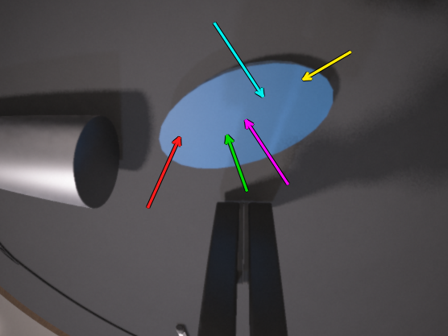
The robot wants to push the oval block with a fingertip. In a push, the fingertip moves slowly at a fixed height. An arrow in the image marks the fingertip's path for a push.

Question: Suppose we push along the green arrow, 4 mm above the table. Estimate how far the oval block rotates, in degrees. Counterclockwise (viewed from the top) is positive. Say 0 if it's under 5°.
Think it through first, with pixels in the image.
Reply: The push goes from (246, 190) to (227, 136).
In the image, it goes mostly up.
The center of mass is at (243, 114).
The push's line passes left of the center of mass.
Pushing up, left of the center of mass, turns it clockwise.
Answer: -19
